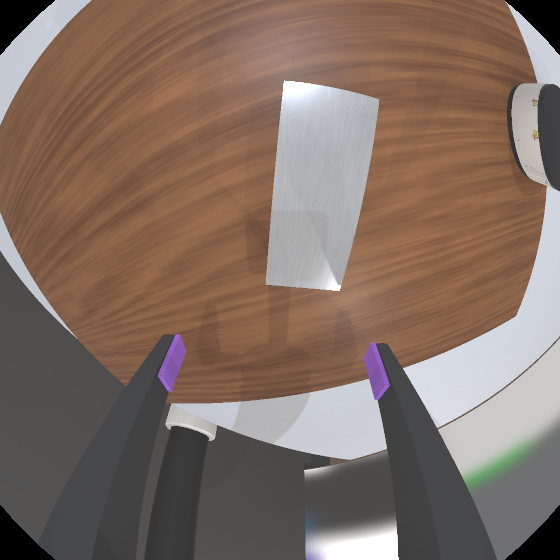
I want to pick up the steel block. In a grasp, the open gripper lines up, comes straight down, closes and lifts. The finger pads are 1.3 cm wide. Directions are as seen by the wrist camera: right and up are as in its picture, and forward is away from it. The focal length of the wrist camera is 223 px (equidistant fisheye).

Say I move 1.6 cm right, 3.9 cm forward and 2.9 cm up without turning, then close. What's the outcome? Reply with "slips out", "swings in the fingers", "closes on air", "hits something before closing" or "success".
closes on air

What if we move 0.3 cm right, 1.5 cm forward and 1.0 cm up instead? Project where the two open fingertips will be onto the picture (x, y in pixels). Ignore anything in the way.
(198, 318) and (362, 325)

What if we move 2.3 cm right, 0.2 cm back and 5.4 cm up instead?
(227, 226) and (410, 239)
